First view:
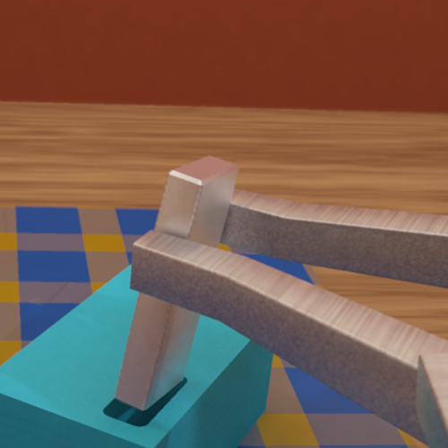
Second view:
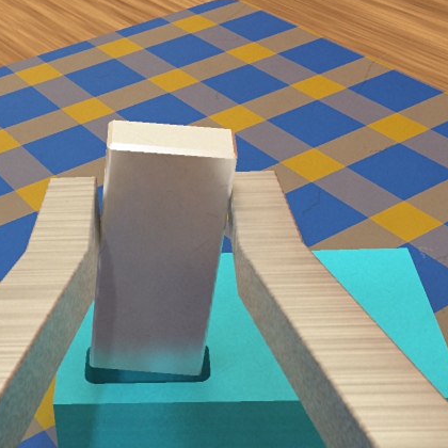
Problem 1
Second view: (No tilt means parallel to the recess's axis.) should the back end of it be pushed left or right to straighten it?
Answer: left
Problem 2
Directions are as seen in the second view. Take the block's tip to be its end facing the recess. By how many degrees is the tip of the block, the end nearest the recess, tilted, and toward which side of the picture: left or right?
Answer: 8° to the left
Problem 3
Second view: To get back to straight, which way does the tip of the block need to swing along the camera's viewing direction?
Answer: Toward the camera
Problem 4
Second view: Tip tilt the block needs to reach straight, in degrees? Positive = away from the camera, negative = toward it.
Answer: -6°
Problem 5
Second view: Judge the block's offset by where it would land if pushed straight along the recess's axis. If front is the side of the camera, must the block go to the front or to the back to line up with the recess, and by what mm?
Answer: To the back, 0.6 mm.
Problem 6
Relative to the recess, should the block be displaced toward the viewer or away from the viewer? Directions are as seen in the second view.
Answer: Away from the viewer
